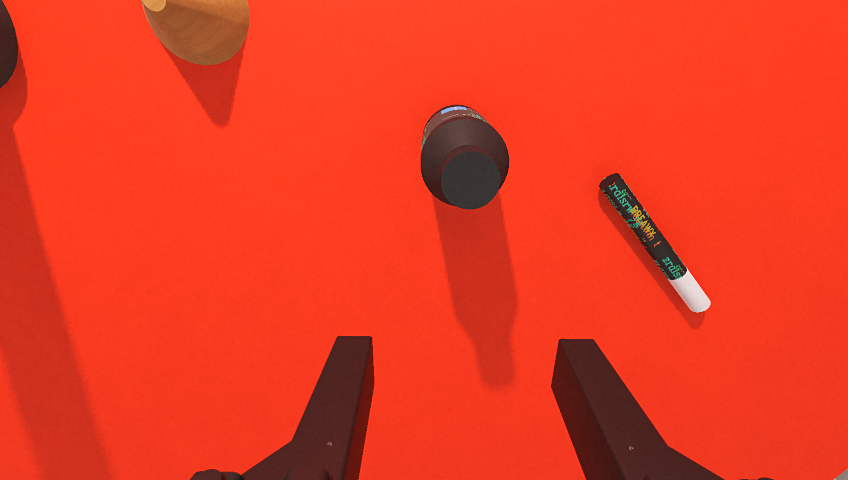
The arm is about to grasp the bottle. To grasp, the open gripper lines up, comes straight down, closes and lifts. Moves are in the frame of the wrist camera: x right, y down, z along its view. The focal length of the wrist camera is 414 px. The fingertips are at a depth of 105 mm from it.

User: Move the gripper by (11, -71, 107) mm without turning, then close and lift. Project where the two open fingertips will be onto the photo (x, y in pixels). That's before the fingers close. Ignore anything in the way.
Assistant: (421, 161) and (510, 162)

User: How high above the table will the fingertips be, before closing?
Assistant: 92 mm

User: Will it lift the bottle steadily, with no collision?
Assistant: Yes
